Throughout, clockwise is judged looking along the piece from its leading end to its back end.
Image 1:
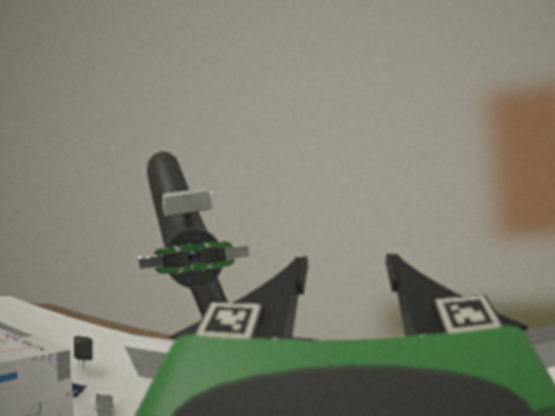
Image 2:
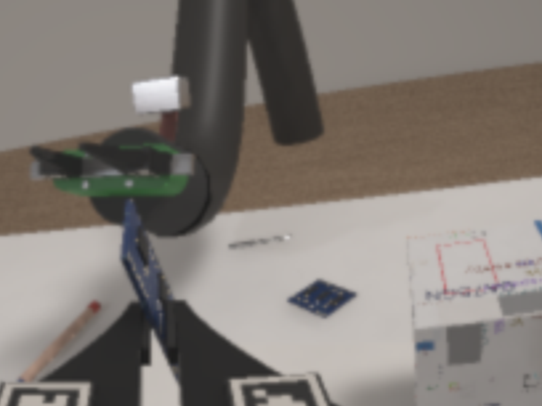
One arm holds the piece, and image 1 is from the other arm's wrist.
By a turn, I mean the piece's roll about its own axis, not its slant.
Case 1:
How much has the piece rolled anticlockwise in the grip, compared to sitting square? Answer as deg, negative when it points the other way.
-20
